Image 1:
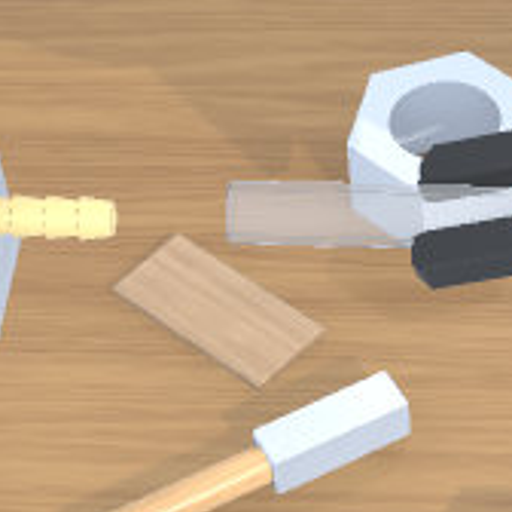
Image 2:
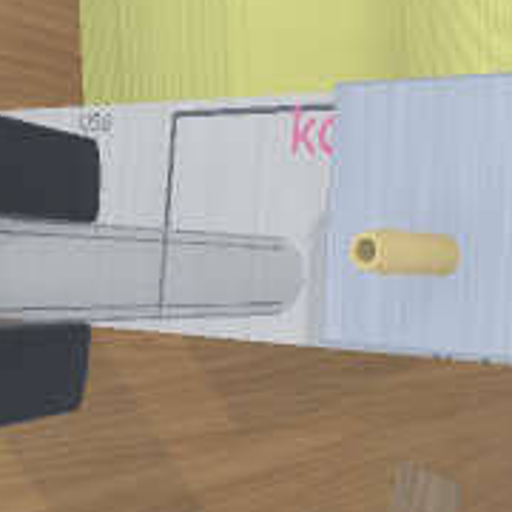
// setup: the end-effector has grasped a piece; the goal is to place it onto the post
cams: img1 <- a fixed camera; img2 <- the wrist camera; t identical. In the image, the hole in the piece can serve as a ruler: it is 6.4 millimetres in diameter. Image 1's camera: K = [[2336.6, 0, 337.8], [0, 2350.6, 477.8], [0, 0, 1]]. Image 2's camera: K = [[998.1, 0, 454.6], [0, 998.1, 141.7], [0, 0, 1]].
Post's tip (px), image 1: (113, 219)
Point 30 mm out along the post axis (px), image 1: (328, 224)
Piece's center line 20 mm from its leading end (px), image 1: (372, 215)
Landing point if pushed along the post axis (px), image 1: (118, 209)
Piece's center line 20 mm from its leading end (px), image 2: (135, 273)
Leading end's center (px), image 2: (273, 275)
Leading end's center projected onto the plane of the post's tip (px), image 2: (354, 277)
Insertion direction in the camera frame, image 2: [0.48, 0.13, 0.87]
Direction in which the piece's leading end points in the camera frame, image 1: [-0.99, -0.04, 0.10]
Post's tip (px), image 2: (365, 250)
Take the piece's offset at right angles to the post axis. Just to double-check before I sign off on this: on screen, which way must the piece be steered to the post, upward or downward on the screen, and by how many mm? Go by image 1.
Downward, 1.4 mm
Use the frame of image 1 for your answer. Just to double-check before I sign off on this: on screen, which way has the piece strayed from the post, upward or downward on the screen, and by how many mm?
Upward, 1.4 mm
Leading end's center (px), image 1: (229, 212)
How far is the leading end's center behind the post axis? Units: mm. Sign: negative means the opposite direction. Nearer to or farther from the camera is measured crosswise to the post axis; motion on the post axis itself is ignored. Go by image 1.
3.4
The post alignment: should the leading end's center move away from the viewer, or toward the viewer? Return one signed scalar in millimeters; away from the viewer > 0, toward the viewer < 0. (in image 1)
-3.4
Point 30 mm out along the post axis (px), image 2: (194, 240)
